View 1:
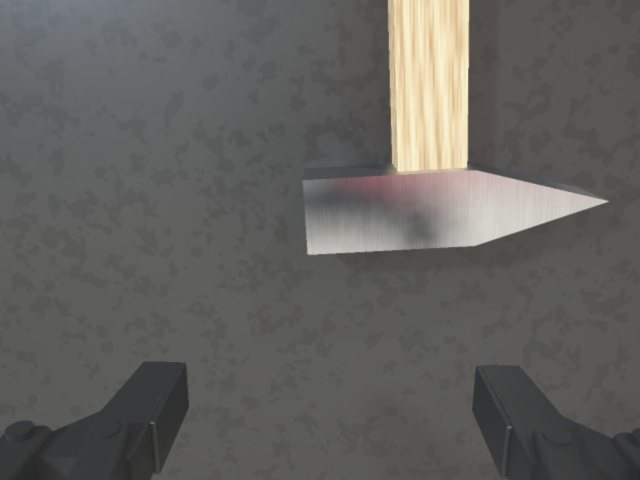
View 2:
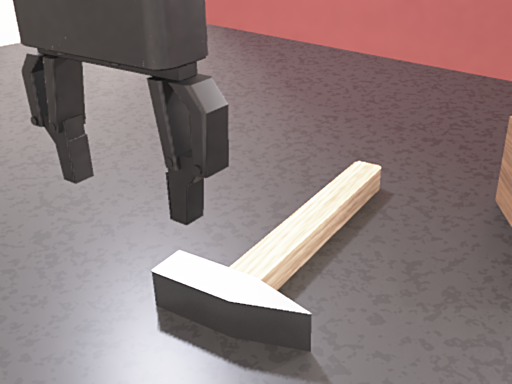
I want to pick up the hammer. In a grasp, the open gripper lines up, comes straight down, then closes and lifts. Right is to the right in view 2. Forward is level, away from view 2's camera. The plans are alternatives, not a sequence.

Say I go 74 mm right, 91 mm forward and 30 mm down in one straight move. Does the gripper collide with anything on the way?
No.

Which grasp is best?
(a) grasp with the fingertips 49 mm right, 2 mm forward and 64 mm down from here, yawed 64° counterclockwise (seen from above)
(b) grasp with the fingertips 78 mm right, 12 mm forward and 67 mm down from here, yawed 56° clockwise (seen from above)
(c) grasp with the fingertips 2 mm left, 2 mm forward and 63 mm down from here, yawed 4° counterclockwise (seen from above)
(a)

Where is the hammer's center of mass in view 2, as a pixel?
[233, 287]

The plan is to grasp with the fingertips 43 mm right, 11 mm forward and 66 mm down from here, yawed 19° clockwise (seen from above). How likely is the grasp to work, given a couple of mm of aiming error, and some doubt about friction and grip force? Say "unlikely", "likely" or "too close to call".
unlikely

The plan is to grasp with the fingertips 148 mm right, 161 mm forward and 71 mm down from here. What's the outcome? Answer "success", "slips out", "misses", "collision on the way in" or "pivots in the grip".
pivots in the grip
